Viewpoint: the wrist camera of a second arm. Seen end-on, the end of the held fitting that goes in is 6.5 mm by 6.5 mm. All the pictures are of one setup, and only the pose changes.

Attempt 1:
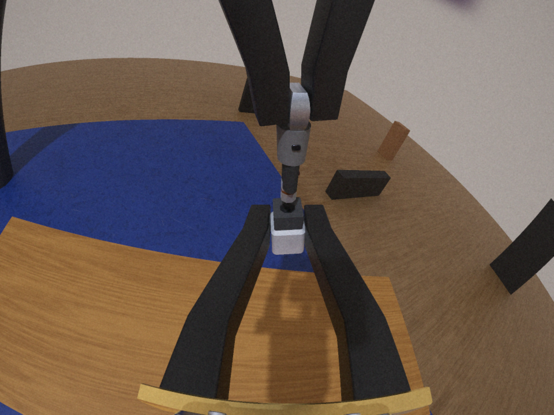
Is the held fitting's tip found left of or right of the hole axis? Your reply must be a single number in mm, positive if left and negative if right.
-0.1

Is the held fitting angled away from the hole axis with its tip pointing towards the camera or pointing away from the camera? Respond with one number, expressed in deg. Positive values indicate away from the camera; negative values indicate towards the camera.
-1
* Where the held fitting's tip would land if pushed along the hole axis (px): [287, 209]

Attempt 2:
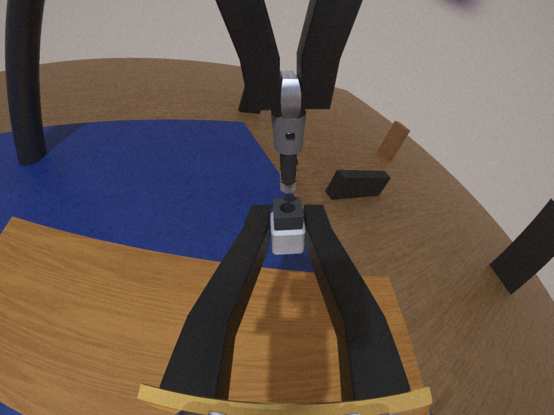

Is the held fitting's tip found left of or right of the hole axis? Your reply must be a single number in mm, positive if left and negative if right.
0.0

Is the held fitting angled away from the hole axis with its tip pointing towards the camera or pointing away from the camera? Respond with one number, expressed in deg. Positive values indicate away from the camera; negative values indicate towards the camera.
0
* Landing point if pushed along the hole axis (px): [287, 207]

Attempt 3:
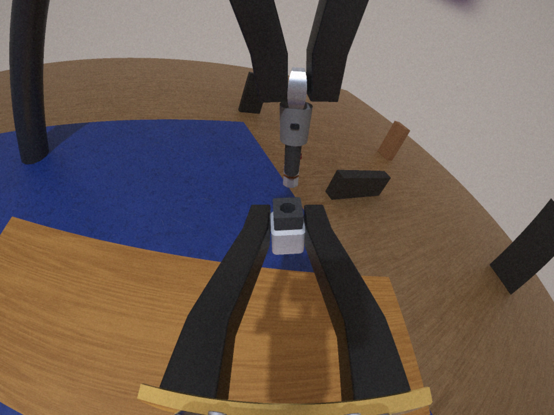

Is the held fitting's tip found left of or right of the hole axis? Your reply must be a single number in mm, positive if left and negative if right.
-1.1

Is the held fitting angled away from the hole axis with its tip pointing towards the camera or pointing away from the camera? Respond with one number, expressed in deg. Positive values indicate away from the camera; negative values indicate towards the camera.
-5
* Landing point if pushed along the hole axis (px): [290, 203]

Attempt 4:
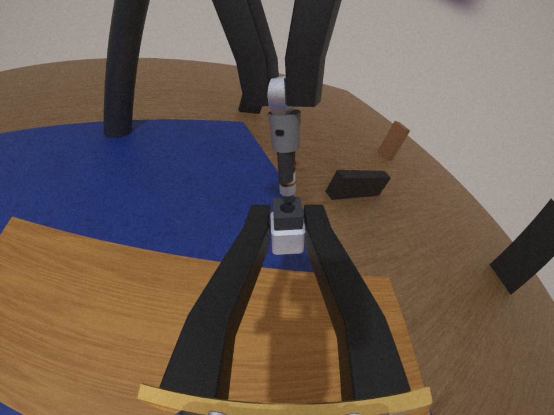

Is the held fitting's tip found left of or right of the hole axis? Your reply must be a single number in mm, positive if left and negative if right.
0.0

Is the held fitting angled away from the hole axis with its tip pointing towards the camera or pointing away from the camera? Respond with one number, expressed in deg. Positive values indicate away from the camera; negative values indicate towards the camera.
-11
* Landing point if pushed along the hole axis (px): [287, 207]

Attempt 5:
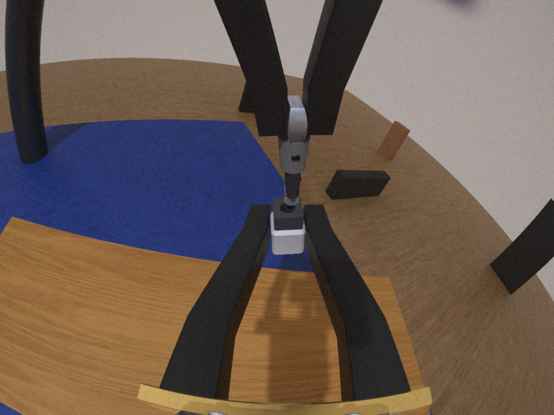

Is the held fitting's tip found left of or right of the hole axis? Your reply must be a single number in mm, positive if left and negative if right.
-1.7

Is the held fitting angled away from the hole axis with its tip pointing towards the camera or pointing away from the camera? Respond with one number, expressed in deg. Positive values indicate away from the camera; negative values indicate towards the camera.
2
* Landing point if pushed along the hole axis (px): [291, 202]

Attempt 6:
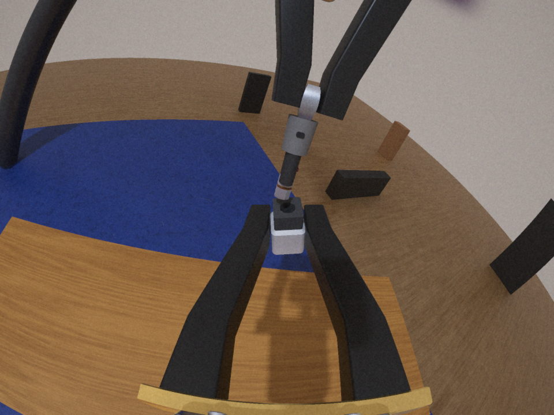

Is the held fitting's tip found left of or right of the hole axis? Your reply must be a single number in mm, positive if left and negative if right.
2.9

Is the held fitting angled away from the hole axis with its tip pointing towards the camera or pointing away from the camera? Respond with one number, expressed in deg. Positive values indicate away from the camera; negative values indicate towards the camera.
-19
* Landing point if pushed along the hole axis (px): [281, 207]

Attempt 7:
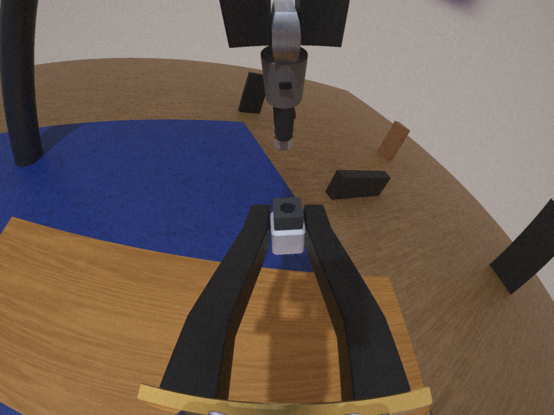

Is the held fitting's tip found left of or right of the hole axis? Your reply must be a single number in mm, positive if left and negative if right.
1.8

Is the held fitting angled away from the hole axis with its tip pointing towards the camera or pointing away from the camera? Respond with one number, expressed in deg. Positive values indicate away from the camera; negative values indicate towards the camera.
16
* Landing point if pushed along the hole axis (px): [283, 215]

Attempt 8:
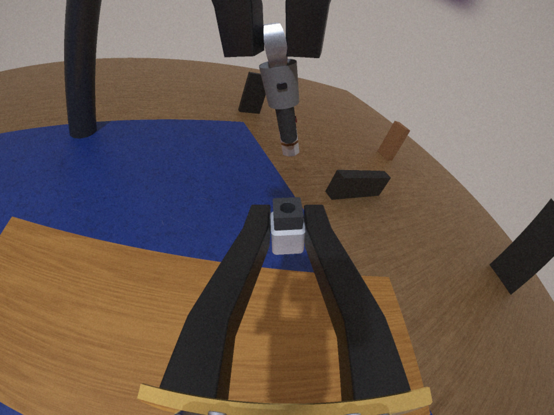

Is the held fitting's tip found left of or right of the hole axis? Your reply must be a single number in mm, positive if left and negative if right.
-1.0

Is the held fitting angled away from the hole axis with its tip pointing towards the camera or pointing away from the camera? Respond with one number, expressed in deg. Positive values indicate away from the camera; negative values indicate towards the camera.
1
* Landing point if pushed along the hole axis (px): [289, 205]
